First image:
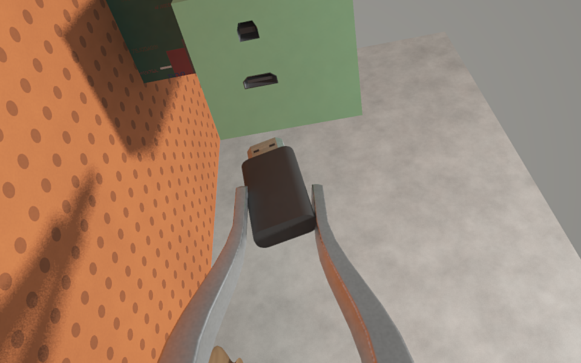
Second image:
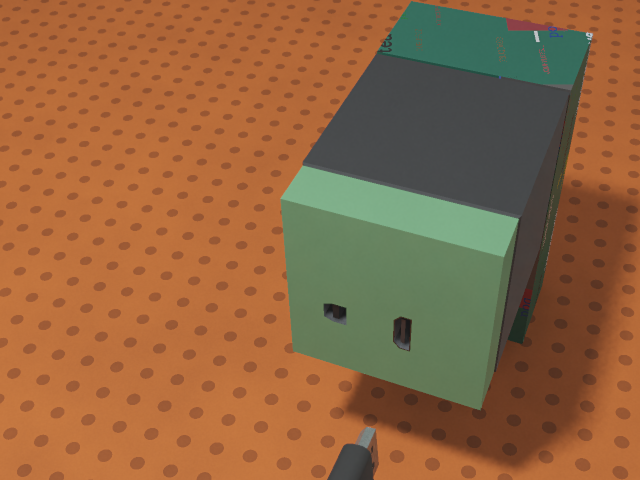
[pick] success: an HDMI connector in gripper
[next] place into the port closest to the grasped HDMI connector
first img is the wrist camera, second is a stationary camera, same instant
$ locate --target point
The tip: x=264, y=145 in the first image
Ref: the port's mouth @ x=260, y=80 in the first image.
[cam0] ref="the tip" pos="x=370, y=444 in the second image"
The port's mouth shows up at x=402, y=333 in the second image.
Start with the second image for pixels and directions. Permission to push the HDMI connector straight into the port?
No. Tilt the HDMI connector's rear end 9° to the far side, pivoting on its tip. Roll it 7° clockwise, as seen from its rear end. Move the HDMI connector 4.9 mm left and 2.4 mm to the far side. Then slide it straight in.
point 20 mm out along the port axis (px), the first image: x=259, y=103
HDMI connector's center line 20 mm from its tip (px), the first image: x=273, y=180
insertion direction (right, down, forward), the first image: [-0.04, -0.66, 0.75]
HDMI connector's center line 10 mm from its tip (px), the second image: x=358, y=471
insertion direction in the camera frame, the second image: [0.39, -0.65, 0.65]
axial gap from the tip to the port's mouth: 42.2 mm
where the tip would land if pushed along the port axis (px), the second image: x=418, y=335
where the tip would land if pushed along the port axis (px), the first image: x=265, y=90
